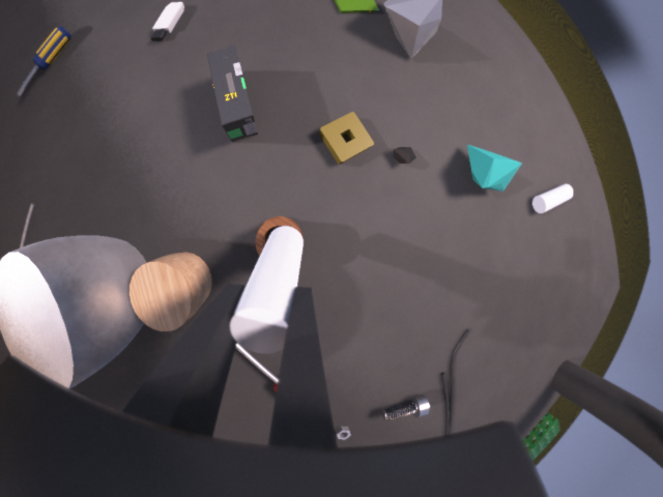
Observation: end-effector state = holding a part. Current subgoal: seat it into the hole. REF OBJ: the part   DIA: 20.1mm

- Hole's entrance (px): [279, 242]
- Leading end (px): [285, 242]
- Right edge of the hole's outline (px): [295, 242]
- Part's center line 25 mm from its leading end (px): [279, 262]
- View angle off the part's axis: 24 degrees
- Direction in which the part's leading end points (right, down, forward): [-0.03, -0.41, 0.91]
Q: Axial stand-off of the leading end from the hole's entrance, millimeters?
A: Can't tell exactly when looking along the axis: probably 7 to 25 mm. A side view would settle it.
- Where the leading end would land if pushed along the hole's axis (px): [285, 241]
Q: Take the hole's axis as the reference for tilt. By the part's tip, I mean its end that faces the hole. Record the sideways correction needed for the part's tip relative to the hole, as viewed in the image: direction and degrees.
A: Left, 8°
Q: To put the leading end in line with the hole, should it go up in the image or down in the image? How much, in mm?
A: 0.9 mm down
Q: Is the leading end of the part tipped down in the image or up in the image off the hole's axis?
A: Up
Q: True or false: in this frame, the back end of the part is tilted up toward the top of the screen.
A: False
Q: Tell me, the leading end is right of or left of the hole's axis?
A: Right
